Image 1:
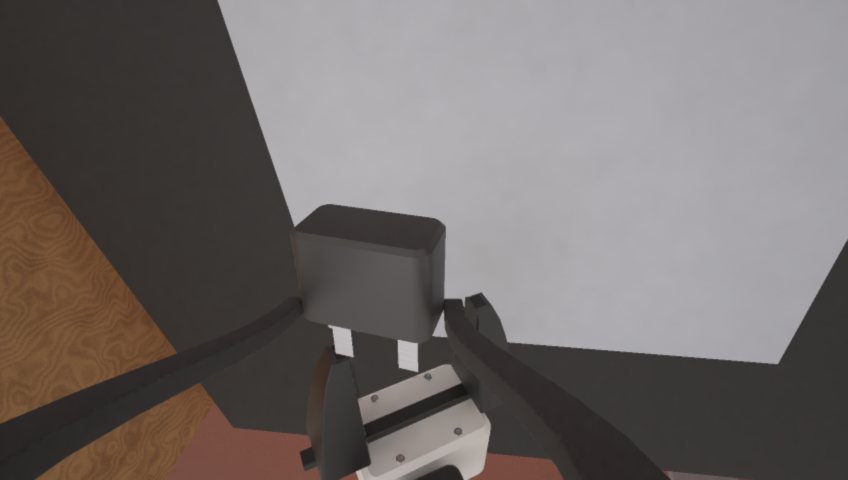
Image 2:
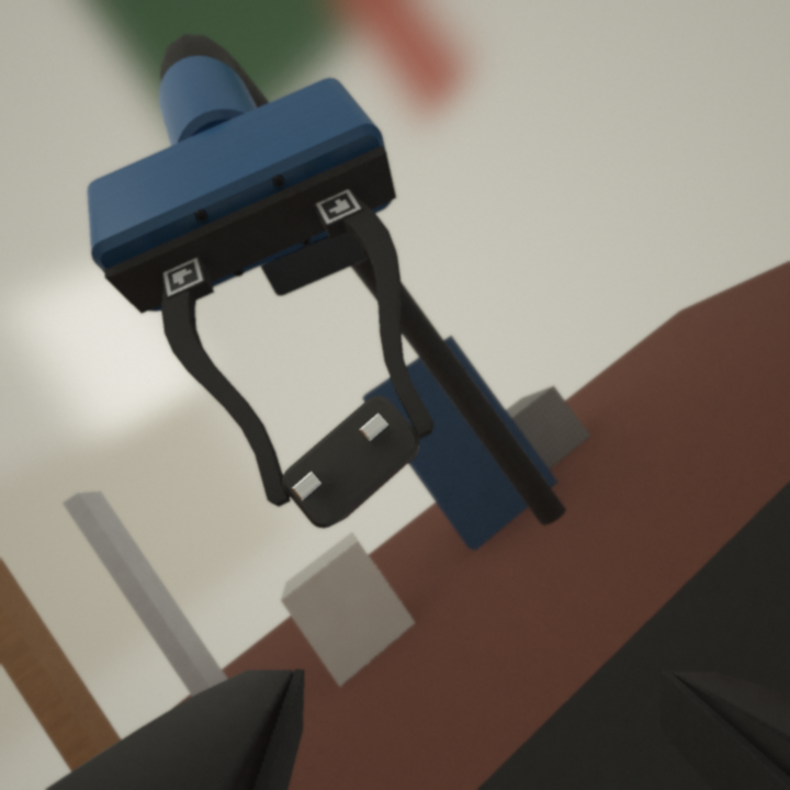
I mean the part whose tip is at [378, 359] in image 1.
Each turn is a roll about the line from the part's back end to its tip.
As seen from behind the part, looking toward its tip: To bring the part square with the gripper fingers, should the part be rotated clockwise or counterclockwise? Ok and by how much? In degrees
16 degrees counterclockwise
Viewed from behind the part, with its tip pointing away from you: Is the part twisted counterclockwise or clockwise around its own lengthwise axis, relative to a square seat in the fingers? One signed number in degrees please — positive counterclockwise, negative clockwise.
-16
